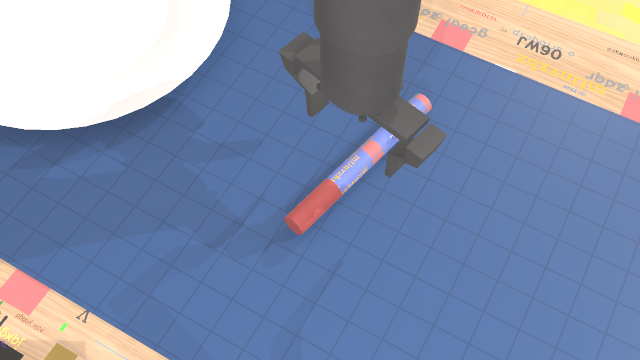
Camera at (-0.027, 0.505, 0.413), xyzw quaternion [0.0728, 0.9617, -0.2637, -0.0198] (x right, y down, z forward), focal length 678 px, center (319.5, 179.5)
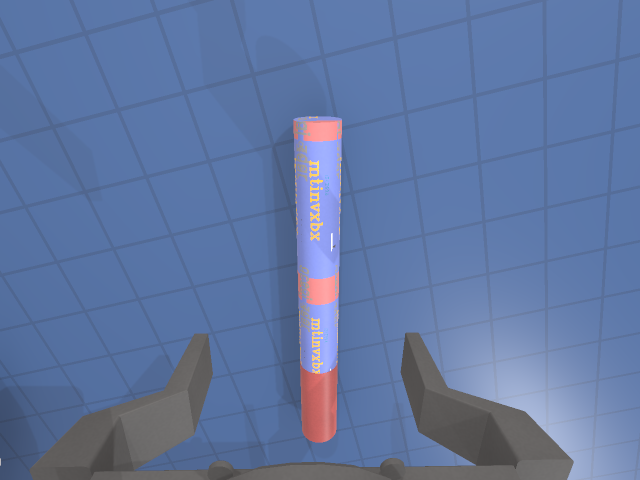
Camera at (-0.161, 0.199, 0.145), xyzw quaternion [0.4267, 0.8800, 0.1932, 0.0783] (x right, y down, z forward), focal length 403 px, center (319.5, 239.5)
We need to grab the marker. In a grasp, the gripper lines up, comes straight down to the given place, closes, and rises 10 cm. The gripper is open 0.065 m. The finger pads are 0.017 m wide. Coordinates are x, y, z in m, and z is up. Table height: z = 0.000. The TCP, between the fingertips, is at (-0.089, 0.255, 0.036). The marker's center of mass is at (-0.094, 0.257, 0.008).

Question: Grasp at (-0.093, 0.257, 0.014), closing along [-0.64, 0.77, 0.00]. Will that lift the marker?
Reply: No.
